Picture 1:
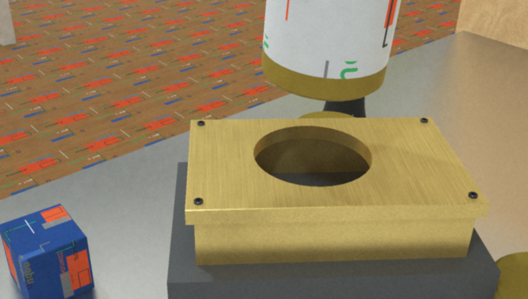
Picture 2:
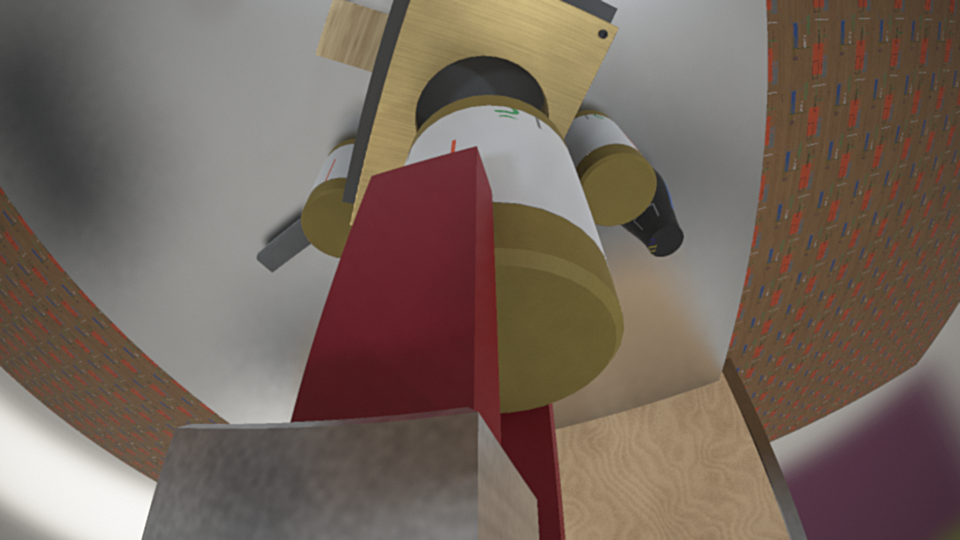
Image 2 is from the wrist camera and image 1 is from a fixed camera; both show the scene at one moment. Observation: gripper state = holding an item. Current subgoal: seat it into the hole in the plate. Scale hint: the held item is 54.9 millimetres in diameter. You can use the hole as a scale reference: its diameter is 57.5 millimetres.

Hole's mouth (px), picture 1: (312, 153)
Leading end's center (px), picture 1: (321, 73)
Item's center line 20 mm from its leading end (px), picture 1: (328, 31)
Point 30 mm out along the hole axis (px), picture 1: (316, 97)
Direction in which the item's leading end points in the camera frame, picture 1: [-0.08, 0.83, 0.55]
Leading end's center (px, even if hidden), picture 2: (488, 168)
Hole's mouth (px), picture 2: (482, 120)
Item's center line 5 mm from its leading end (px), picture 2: (488, 175)
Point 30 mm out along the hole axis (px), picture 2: (489, 150)
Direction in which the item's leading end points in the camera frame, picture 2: [0.00, -0.68, 0.73]
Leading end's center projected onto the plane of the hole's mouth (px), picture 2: (479, 122)
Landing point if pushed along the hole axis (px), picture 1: (315, 154)
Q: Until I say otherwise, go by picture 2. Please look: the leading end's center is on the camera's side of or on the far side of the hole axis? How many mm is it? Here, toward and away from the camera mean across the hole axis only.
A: 0.5 mm to the far side
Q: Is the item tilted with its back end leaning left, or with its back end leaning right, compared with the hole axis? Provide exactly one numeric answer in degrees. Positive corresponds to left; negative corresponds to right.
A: 5
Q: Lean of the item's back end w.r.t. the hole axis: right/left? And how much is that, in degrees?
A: 5° left
